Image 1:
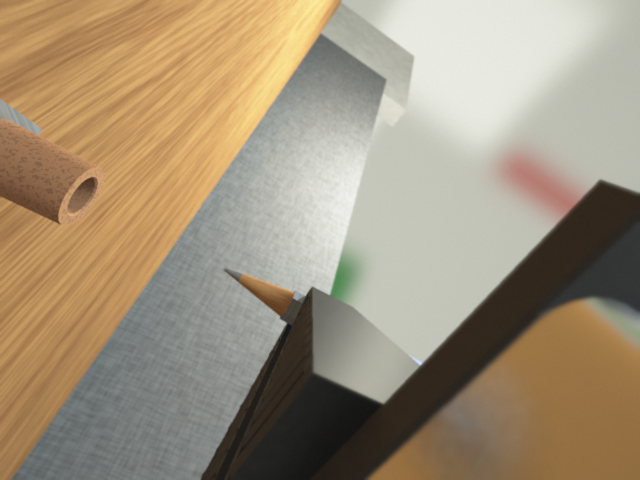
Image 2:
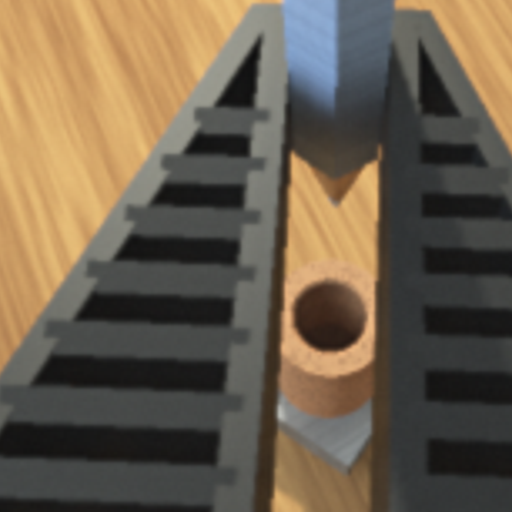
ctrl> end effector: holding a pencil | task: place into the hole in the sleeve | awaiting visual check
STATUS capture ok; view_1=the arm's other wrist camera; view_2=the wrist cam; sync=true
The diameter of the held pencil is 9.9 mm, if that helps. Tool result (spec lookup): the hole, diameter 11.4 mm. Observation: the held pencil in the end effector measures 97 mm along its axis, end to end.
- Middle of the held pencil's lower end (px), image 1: (224, 268)
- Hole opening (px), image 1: (83, 196)
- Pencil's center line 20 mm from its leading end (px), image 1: (282, 301)
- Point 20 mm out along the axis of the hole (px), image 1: (152, 230)
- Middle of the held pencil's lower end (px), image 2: (335, 203)
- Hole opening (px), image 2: (330, 316)
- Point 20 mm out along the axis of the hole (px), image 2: (332, 266)
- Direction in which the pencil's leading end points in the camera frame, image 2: [-0.01, 0.40, 0.92]
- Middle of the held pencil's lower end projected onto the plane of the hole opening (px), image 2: (330, 323)
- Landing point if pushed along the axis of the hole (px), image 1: (80, 197)

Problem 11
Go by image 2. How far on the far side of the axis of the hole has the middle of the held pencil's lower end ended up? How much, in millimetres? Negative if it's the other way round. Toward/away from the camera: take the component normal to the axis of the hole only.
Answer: -1.1

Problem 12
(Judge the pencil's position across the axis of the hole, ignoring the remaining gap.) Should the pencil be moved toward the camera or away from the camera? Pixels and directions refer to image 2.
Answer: away from the camera

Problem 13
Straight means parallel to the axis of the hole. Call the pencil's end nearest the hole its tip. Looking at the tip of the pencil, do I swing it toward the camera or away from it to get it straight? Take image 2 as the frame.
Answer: Toward

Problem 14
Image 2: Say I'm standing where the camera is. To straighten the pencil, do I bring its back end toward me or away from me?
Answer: Away

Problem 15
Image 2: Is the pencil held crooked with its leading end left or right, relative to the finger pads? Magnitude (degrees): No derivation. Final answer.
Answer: Right, 0.4°

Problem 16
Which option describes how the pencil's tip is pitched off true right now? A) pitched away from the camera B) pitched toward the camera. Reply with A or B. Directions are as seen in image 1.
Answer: A

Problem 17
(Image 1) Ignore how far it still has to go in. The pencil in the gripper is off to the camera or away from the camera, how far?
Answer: To the camera, 0.9 mm.

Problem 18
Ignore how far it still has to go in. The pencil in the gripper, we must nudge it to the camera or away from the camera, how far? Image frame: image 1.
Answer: Away from the camera, 0.9 mm.
